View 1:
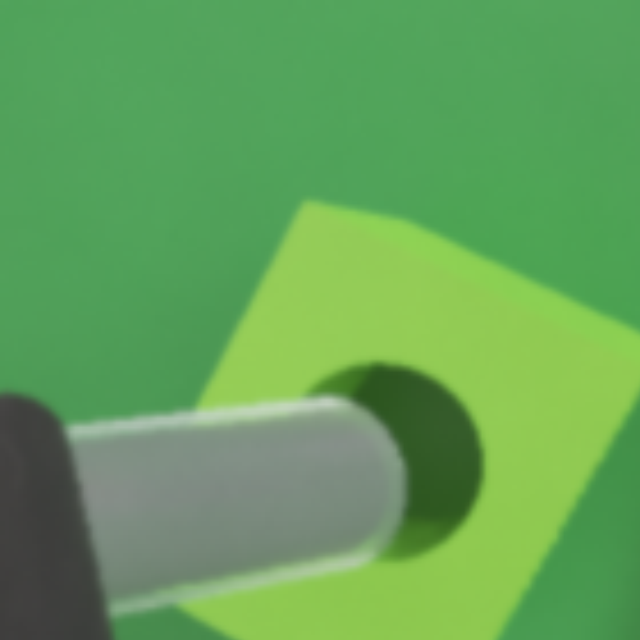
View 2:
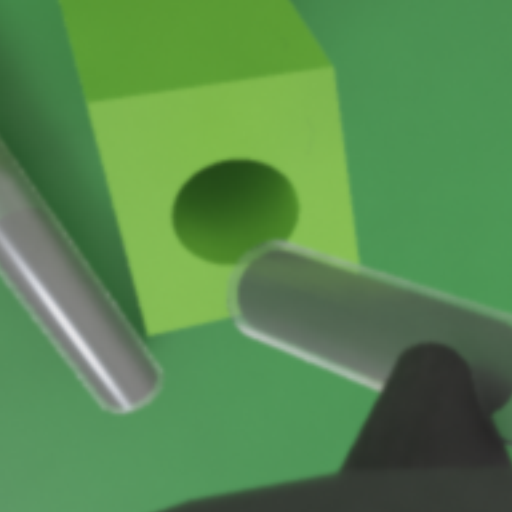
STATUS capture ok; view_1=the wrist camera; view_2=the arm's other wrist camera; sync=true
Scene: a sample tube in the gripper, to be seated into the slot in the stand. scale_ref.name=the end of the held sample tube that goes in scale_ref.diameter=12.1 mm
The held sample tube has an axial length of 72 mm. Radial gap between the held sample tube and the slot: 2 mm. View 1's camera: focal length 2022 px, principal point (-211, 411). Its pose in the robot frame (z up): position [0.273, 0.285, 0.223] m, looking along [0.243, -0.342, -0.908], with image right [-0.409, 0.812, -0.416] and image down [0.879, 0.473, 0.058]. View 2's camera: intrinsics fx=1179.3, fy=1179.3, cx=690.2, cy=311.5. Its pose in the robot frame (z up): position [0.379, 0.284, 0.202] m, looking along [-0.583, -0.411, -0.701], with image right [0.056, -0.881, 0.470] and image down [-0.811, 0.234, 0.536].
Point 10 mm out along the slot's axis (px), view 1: (358, 473)
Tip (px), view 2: (269, 288)
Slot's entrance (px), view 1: (378, 462)
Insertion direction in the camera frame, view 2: [-0.47, -0.54, 0.70]
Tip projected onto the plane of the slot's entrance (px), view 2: (237, 214)
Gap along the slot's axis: 18.7 mm
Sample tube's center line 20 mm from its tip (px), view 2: (368, 325)
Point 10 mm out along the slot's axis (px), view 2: (253, 251)
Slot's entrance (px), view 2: (237, 213)
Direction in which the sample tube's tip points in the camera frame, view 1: [0.77, -0.07, 0.64]
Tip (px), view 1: (338, 482)

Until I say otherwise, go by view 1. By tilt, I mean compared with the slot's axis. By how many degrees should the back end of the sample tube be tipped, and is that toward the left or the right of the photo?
26°, toward the right.
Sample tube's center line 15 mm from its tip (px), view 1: (203, 503)
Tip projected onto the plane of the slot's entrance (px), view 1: (378, 461)

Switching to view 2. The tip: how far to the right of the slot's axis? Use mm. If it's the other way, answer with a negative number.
0.0

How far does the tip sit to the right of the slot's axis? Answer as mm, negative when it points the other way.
0.0
